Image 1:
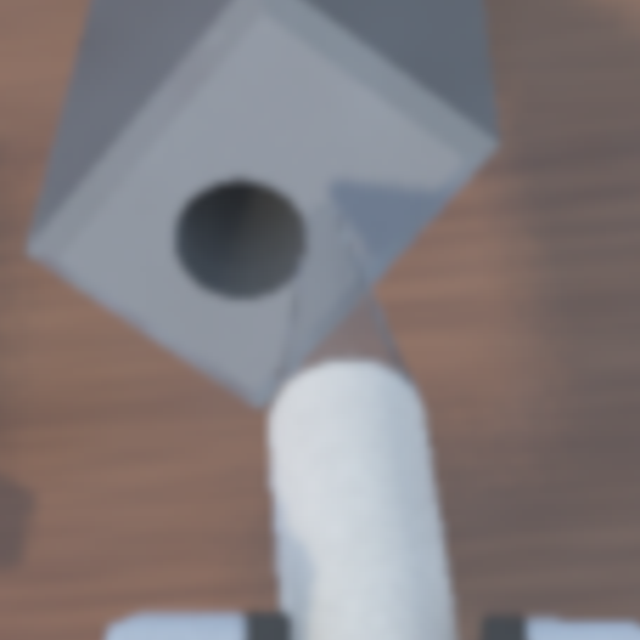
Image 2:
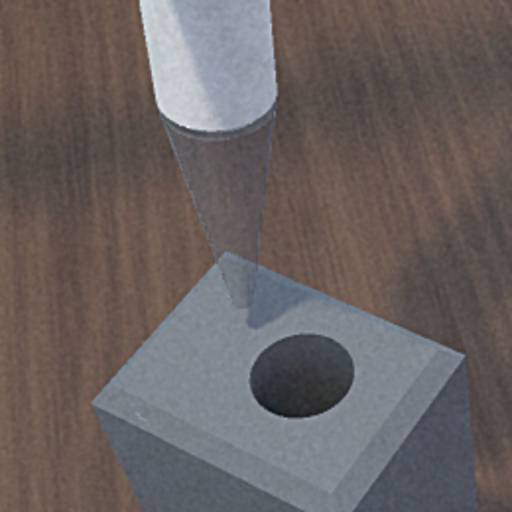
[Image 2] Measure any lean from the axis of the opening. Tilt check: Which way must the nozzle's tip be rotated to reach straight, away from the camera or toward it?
The tip must be rotated 3° away from the camera.

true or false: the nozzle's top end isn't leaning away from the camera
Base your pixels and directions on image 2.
false

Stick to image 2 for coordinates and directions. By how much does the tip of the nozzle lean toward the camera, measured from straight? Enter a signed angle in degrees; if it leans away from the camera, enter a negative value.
3°

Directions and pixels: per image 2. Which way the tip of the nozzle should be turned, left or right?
It should be turned to the right.

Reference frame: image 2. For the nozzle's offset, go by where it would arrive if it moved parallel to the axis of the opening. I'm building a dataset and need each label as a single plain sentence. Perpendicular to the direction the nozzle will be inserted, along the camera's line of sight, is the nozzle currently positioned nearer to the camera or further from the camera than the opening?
It is positioned further from the camera.

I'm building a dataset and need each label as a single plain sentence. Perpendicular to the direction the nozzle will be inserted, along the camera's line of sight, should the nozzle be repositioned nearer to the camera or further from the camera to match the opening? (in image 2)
It should be repositioned nearer to the camera.

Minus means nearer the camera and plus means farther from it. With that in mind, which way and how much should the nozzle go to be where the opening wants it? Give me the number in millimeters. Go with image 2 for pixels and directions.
-6 mm

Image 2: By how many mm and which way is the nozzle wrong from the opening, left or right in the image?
3 mm left

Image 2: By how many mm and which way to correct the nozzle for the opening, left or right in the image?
3 mm right

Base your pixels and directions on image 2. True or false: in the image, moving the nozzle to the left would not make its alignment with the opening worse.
False
